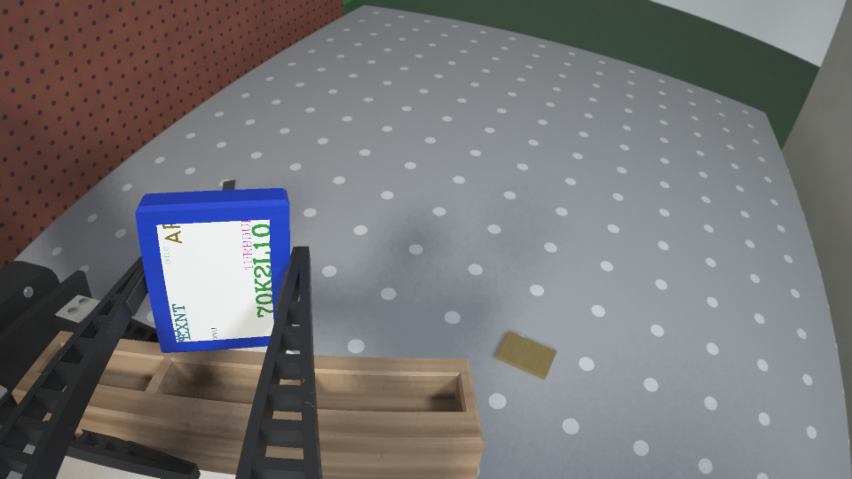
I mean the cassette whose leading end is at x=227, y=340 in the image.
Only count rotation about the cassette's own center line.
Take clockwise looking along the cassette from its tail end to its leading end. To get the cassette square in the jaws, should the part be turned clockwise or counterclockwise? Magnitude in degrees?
clockwise, 17°
